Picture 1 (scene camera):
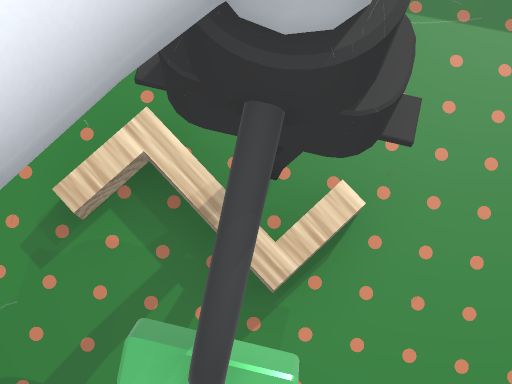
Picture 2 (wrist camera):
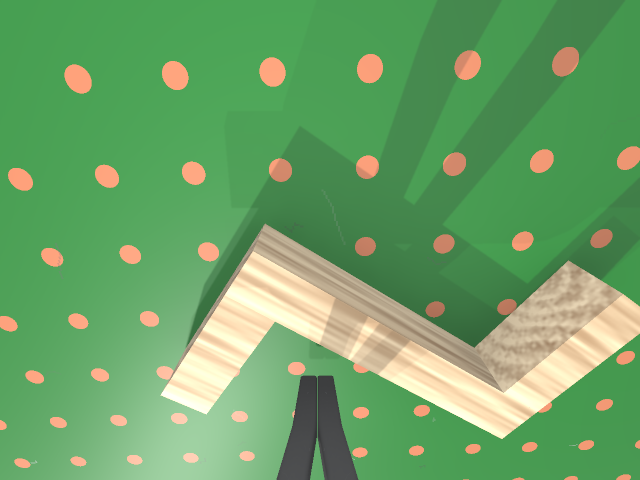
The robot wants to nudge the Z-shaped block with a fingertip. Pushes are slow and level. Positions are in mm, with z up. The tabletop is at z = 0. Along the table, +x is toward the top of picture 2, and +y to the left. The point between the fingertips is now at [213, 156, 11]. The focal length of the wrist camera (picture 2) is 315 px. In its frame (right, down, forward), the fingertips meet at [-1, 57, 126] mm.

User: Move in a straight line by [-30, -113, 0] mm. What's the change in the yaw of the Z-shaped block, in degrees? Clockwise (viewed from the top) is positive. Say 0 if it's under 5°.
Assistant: 0
